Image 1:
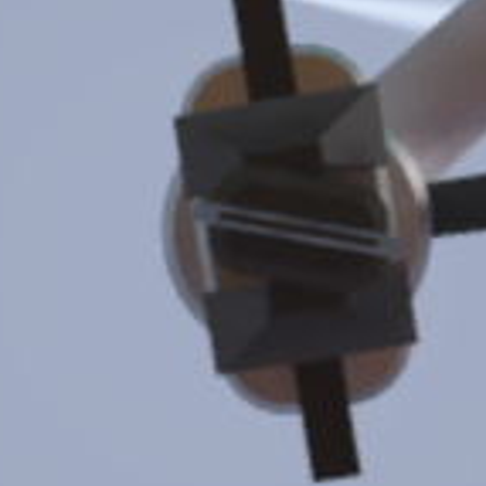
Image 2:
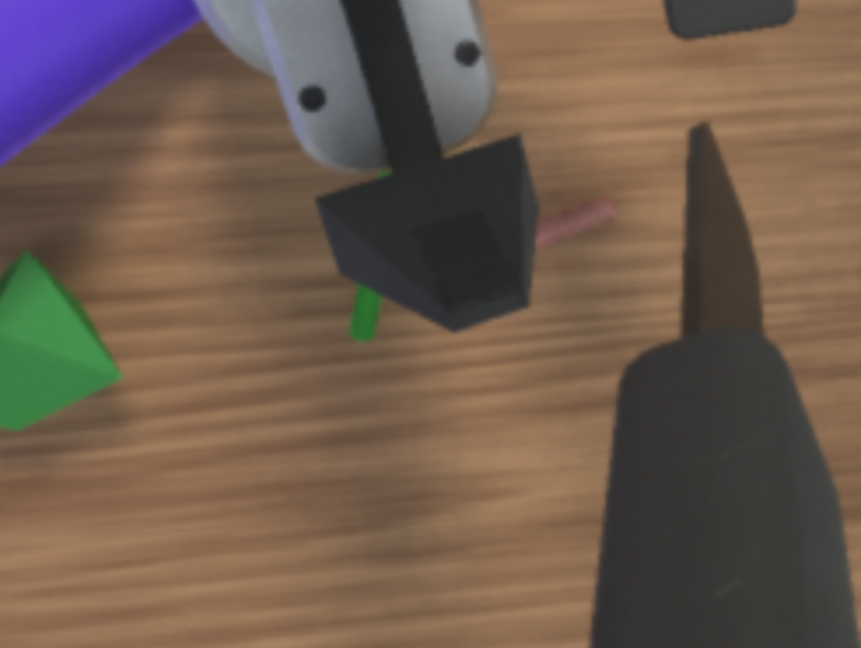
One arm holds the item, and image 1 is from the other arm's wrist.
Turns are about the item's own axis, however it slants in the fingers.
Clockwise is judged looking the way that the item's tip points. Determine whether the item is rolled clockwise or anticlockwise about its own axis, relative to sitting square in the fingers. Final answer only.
Anticlockwise
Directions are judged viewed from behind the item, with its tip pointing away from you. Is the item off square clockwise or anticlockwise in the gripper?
Anticlockwise
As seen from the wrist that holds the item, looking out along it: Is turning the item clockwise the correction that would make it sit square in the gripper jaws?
Yes
